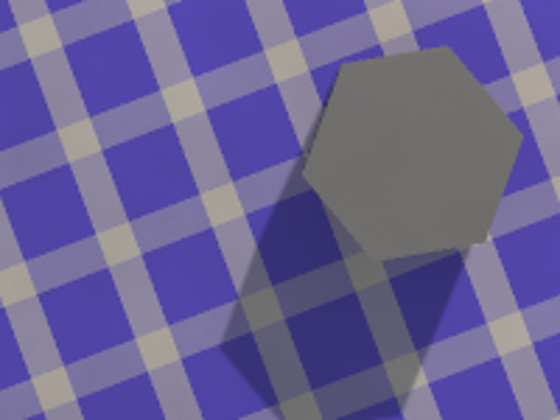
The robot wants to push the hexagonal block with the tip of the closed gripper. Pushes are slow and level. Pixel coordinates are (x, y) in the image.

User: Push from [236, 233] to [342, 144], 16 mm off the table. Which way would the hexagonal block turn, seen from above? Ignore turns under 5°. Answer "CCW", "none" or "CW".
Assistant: CW
